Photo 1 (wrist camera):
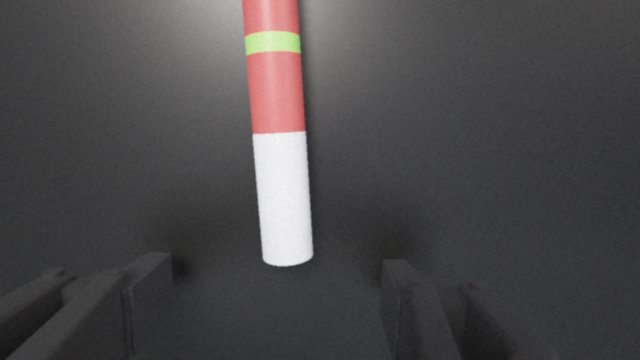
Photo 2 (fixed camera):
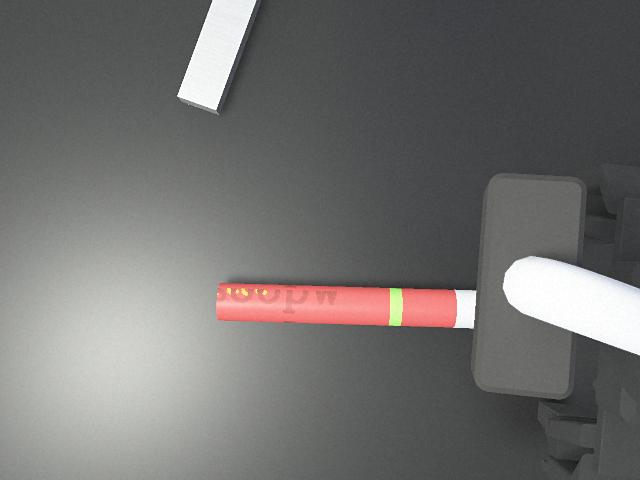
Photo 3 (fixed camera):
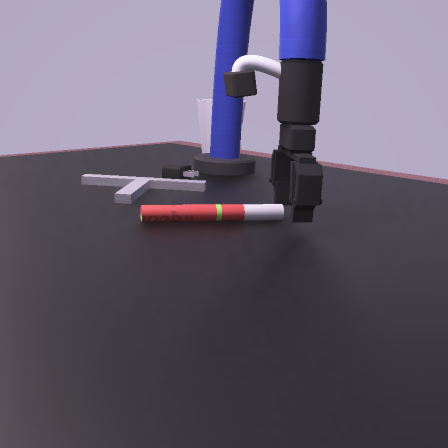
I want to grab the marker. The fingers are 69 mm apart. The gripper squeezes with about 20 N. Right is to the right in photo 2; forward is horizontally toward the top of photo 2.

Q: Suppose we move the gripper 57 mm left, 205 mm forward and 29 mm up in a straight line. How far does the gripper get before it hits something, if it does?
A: About 34 mm
